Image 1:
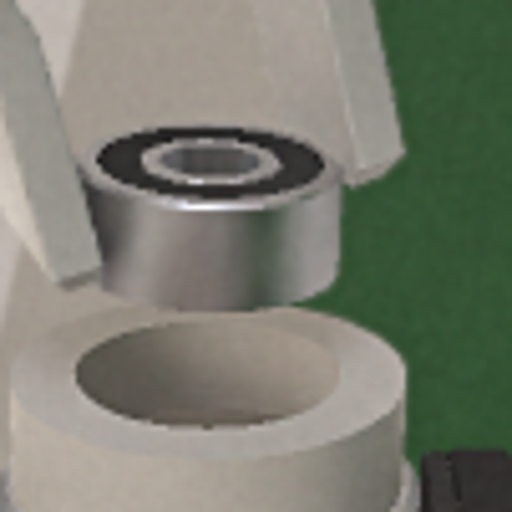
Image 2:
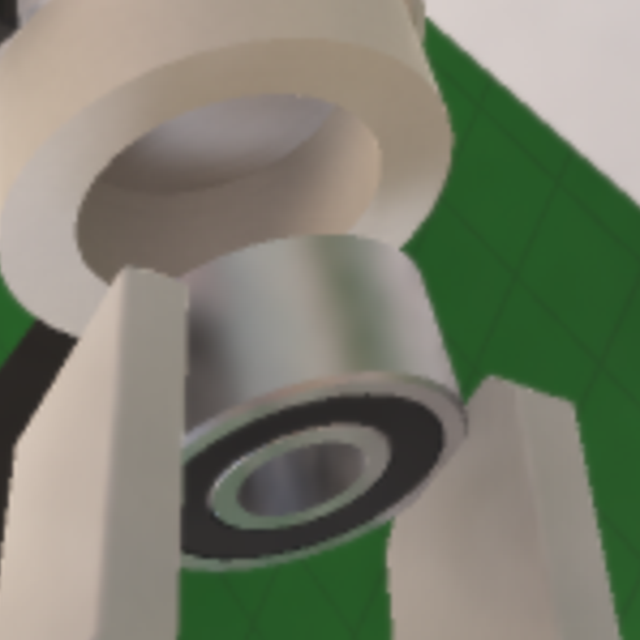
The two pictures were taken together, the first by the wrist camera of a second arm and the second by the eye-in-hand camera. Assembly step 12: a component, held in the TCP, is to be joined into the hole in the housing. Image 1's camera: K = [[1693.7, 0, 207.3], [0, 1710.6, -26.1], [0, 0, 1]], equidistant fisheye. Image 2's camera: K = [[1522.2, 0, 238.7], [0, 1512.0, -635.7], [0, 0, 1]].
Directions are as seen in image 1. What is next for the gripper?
It's lined up and straight, so push it straight in.
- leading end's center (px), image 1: [207, 260]
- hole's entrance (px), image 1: [207, 371]
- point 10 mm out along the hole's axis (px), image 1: [207, 241]
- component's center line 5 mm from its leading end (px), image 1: [209, 194]
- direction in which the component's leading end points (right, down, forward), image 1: [-0.03, 0.98, 0.21]
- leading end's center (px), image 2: [267, 334]
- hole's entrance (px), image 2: [231, 201]
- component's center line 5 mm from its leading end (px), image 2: [290, 428]
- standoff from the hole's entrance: 8 mm
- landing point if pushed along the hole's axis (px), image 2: [234, 198]
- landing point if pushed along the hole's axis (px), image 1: [207, 369]
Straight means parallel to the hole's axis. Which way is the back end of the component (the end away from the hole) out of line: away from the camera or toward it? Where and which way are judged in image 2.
Away from the camera
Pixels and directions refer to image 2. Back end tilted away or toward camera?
away
